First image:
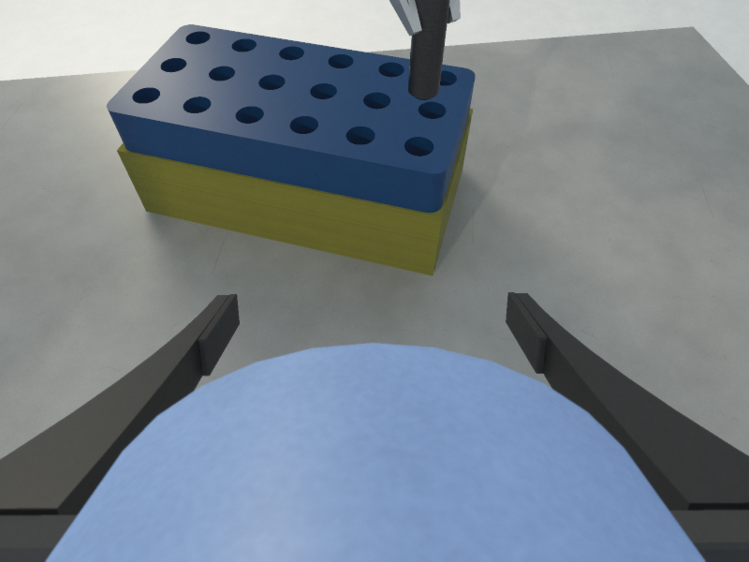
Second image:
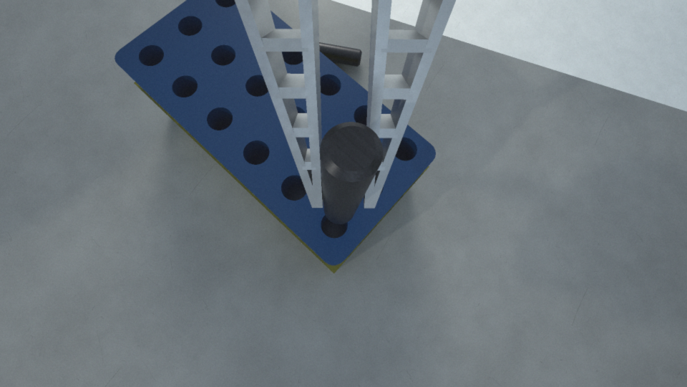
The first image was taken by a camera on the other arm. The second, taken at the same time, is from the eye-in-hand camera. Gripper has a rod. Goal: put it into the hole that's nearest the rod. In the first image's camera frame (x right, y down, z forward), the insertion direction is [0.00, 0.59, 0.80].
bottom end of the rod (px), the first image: (423, 93)
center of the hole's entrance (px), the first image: (419, 146)
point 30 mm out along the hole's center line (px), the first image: (423, 97)
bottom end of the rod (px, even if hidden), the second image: (339, 209)
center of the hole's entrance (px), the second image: (334, 224)
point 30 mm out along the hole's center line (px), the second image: (335, 215)
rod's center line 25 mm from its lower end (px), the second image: (341, 198)
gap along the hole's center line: 29.8 mm
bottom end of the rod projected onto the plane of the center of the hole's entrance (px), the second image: (337, 218)
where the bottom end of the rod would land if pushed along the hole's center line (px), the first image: (419, 141)
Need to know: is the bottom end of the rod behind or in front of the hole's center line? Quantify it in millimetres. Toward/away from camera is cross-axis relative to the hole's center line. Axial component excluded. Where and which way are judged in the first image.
behind, 3.8 mm
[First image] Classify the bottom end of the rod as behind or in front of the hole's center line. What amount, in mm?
behind, 3.8 mm
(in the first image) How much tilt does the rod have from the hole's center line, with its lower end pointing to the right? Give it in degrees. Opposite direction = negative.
0
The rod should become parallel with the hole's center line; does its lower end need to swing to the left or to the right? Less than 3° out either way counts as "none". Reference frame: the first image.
none
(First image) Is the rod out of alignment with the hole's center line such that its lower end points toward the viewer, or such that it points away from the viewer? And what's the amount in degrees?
away, 1°
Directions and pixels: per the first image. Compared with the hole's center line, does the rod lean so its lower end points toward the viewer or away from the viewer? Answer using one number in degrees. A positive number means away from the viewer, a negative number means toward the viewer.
1
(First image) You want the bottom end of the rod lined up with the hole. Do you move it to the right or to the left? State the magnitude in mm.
right, 0.2 mm
